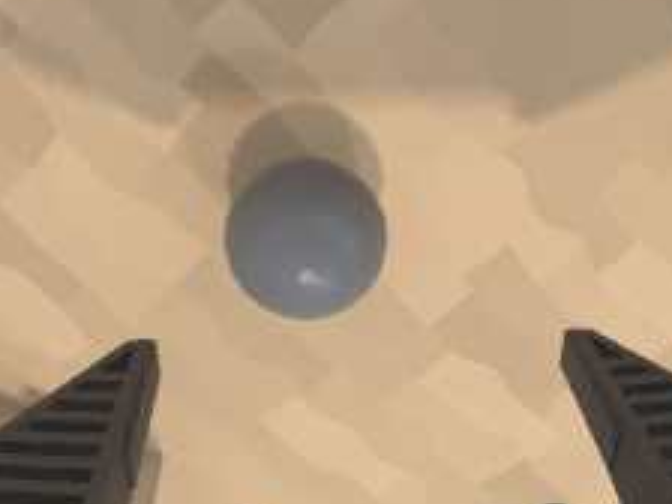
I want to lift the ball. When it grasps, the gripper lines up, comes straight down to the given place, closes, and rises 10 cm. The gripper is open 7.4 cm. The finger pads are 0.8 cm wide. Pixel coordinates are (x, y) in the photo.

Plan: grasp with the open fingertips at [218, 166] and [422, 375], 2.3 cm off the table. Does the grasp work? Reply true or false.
true
